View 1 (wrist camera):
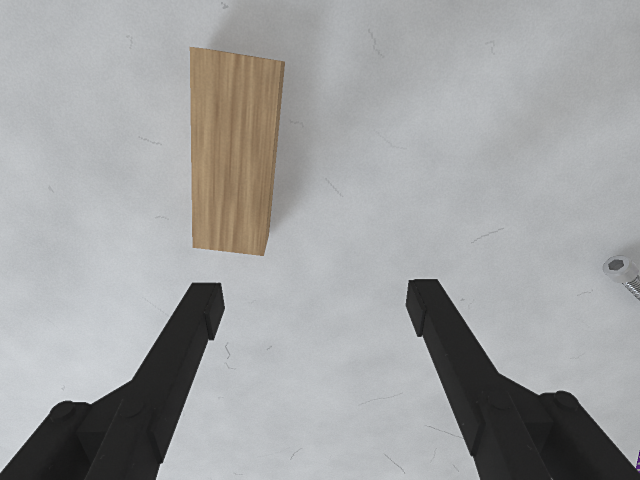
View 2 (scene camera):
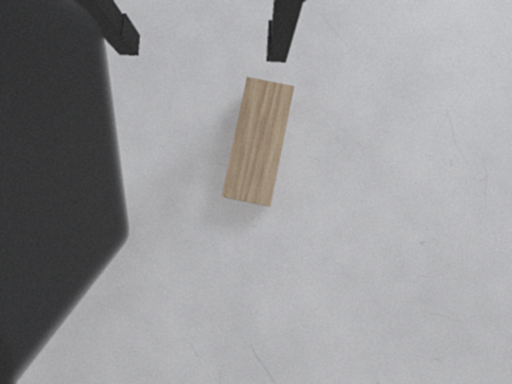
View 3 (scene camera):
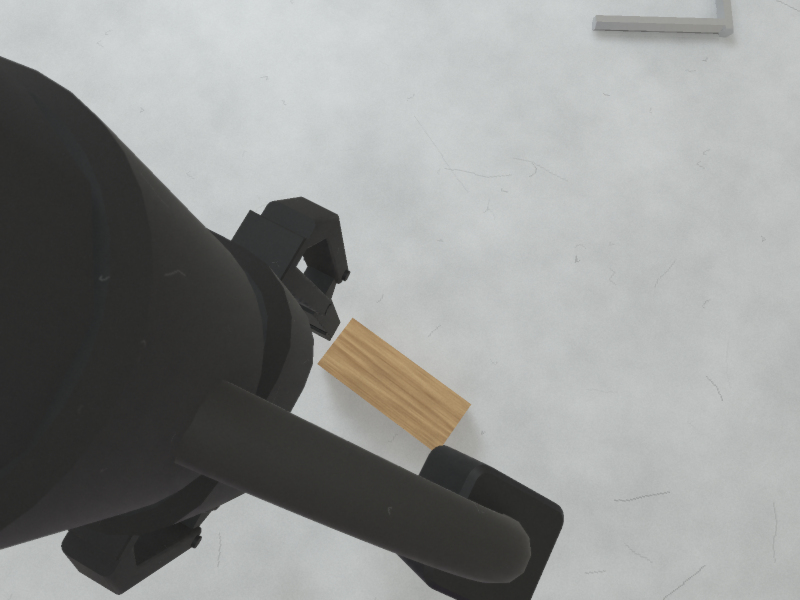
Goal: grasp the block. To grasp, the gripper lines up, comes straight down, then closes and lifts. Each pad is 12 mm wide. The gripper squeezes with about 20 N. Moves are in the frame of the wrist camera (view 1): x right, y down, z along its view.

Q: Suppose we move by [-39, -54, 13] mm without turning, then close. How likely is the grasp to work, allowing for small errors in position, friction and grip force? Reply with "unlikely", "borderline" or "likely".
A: likely

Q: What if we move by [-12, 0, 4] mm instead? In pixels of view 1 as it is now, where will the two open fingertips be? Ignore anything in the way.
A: [193, 293] and [371, 291]

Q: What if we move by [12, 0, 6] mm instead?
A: [260, 293] and [435, 290]

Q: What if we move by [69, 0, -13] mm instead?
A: [423, 301] and [624, 298]

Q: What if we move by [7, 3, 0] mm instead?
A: [243, 304] and [426, 301]

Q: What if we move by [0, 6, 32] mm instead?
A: [242, 296] and [389, 294]

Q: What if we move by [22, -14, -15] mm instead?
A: [277, 258] and [484, 255]

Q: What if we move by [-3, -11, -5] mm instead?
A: [209, 265] and [400, 262]
